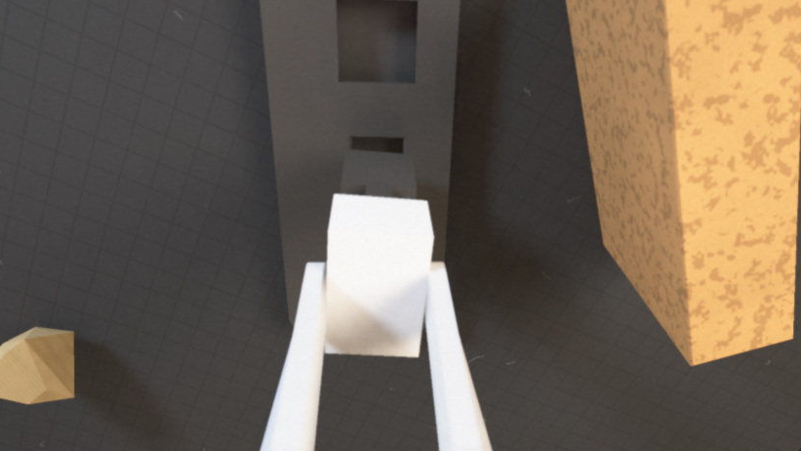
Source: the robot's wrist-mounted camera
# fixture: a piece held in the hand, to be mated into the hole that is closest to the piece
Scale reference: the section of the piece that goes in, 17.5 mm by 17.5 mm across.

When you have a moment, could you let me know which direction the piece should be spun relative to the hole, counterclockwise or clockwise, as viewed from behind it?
Counterclockwise
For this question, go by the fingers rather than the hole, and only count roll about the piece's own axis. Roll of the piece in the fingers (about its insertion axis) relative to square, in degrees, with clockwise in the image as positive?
4°
